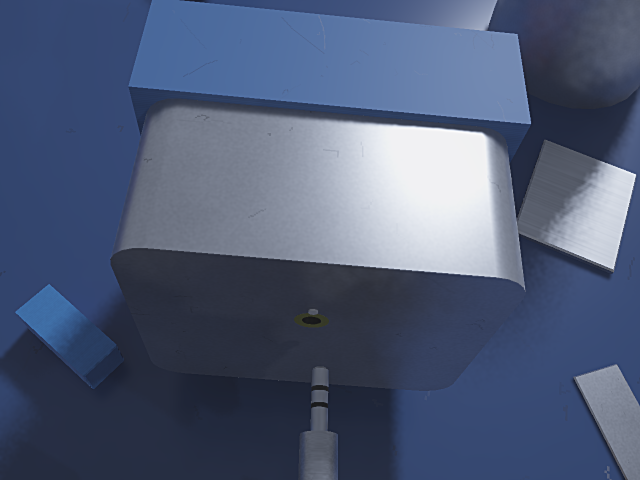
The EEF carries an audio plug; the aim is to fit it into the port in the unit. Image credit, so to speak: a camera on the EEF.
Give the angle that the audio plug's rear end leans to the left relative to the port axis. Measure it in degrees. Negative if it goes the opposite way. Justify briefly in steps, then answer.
Leading end at (320, 368)
20 mm back along its center line: (318, 466)
If it were straight, that would be at (315, 465)
The difference has a component of 3.1 px to the right
At about 5.07 px/mm, that's 3.1 / 5.07 = 0.6 mm
Its rear end leans asin(0.6 / 20) = 2° that way, so its leading end points to the left
Answer: -2
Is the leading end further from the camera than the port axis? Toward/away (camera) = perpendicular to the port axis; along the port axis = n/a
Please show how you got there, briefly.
Leading end at (320, 368), port at (311, 320)
Gap along the axis ≈ 8.7 mm
Pushed straight in, it lands at (322, 330)
Its miss has a component of 9.3 px further from the camera
Scale that way ≈ 1.83 px/mm
Offset = 9.3 / 1.83 = 5.1 mm
Answer: Yes
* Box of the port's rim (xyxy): [301, 316, 321, 324]
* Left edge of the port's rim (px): (301, 319)
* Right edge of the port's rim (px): (321, 320)
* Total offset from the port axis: 5.6 mm
